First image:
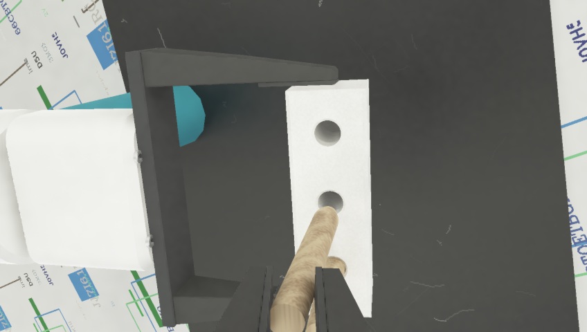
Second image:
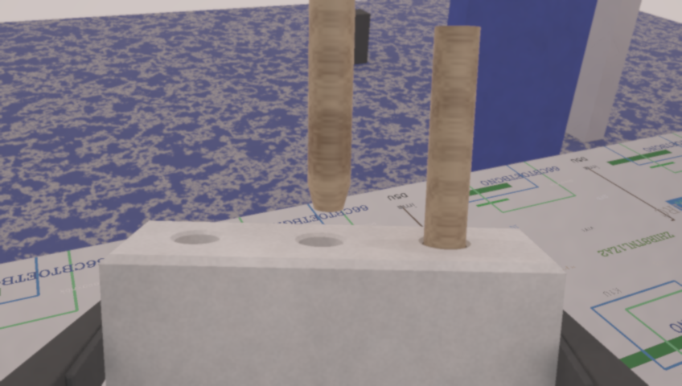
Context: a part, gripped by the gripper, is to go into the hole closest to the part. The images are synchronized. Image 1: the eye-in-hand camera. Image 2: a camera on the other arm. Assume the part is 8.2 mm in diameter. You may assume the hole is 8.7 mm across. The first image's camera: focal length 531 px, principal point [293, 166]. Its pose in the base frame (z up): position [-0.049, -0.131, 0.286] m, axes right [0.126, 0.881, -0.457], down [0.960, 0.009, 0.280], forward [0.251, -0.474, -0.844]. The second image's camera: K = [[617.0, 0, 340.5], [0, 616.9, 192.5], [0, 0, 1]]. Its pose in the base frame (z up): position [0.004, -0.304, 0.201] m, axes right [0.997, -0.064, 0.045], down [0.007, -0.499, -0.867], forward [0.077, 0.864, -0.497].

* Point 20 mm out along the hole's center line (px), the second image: [322, 136]
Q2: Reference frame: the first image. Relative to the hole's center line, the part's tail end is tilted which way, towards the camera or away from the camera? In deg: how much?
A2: 1° away
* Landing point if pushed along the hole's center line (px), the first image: [329, 207]
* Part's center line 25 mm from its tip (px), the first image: [315, 245]
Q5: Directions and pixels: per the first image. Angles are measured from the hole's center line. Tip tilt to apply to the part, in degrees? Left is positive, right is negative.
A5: +2°
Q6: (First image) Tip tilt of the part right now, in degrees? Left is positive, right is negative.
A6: -2°
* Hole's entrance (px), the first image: [330, 204]
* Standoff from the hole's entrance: 6.3 mm
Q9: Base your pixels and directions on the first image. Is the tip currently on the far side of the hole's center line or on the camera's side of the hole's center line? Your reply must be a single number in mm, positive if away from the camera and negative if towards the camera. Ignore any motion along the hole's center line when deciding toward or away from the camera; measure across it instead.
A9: 1.3
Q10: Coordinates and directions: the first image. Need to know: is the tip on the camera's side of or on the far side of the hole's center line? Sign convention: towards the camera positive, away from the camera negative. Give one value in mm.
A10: -1.3
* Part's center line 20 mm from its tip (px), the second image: [330, 103]
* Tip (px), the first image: [328, 214]
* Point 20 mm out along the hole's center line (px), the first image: [323, 226]
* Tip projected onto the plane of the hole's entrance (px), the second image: [328, 239]
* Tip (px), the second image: [328, 208]
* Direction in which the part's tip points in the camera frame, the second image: [-0.02, 0.97, 0.24]
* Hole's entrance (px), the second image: [321, 239]
